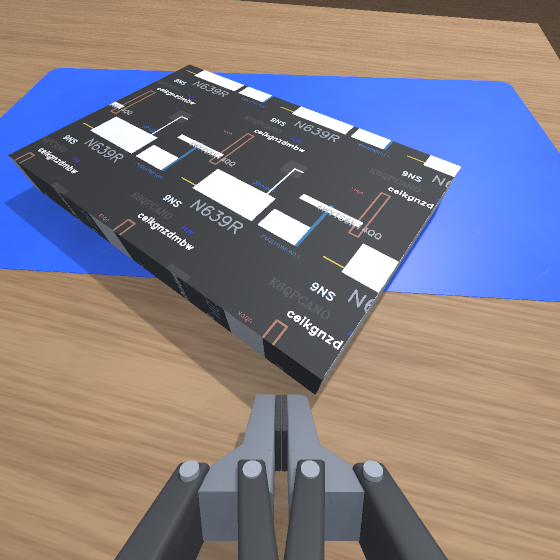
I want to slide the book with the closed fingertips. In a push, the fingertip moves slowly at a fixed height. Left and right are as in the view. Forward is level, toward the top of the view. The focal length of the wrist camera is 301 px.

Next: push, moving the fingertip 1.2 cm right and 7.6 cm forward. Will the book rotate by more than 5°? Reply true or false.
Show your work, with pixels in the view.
The push goes from [281, 413] to [304, 245].
In the view, it goes mostly up.
The center of mass is at [232, 177]. Projected to the push's height, it's at [233, 182].
The push's line passes right of the center of mass.
Pushing up, right of the center of mass, turns it counterclockwise.
Answer: true
